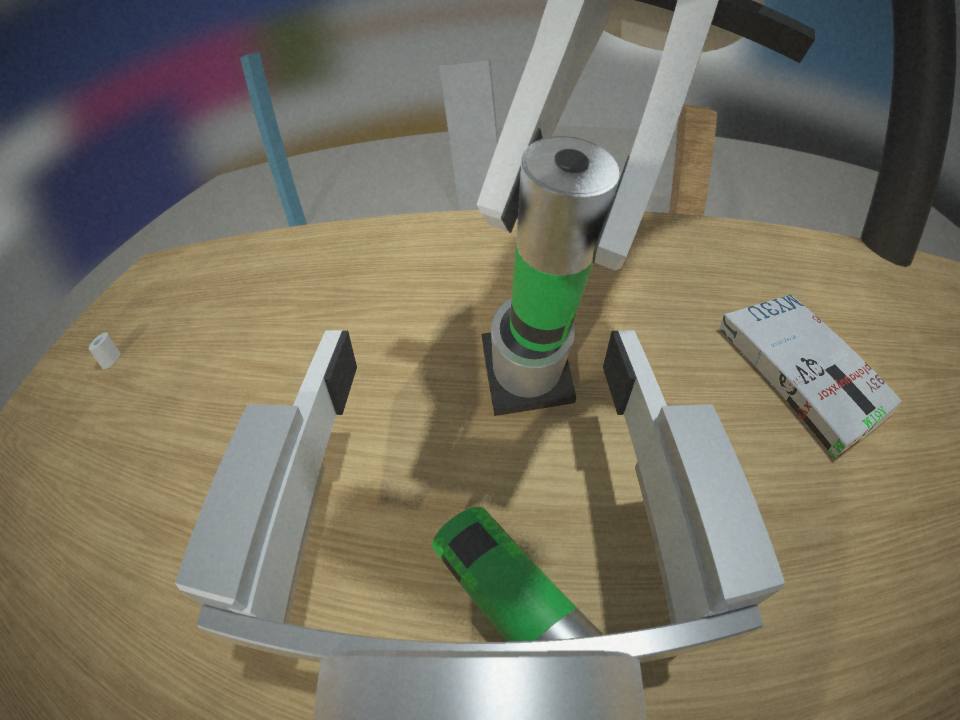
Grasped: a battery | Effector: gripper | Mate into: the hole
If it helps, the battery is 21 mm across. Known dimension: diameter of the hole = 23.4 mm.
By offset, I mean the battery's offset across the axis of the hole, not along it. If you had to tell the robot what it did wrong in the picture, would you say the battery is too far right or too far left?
I'd say it's too far right.
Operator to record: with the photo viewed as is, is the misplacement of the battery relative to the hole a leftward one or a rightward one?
Rightward
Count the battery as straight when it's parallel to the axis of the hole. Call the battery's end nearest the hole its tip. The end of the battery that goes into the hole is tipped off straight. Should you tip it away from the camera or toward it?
away
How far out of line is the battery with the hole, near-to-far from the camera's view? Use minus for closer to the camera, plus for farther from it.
+0.7 mm
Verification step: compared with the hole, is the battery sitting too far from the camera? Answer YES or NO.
YES
